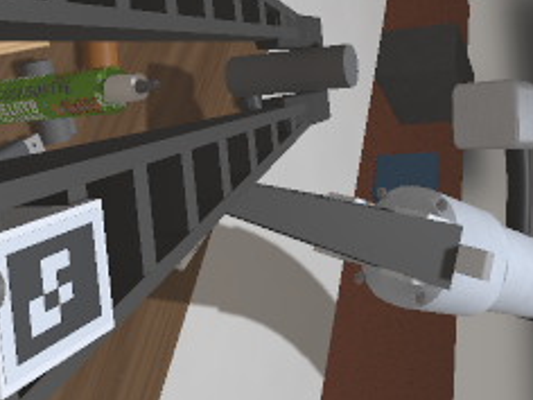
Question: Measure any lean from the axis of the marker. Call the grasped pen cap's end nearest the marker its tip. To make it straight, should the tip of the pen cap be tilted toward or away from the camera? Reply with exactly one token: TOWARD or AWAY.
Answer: AWAY

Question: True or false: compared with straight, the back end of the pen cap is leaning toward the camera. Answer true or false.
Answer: false

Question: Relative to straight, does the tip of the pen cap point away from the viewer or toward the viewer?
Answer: toward

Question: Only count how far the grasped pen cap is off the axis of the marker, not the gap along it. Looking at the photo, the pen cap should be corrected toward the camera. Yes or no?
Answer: Yes

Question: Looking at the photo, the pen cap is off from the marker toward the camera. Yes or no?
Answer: No
